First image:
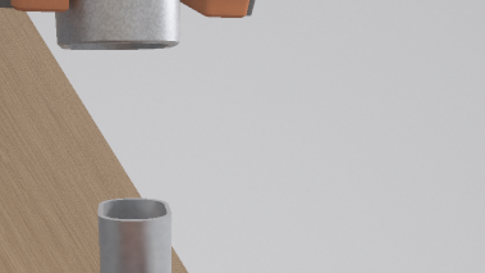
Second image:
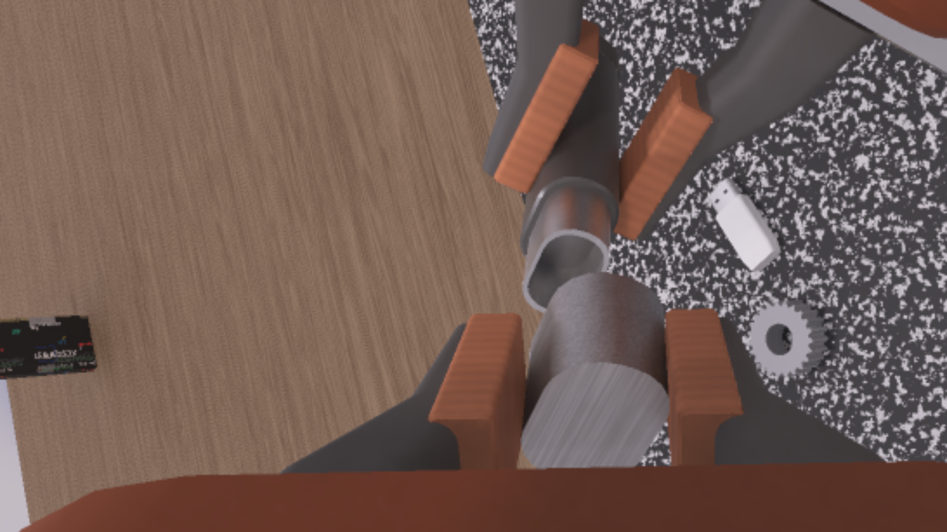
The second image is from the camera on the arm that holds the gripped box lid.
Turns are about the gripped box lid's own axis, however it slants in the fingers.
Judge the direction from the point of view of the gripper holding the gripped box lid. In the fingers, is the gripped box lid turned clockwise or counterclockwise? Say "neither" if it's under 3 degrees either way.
Clockwise

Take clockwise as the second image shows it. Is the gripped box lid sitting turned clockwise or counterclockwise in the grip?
Clockwise

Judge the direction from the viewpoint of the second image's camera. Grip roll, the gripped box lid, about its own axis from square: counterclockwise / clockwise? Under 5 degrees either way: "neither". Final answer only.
Clockwise

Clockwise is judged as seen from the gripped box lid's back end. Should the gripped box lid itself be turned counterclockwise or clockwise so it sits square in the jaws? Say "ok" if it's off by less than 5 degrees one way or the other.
Counterclockwise
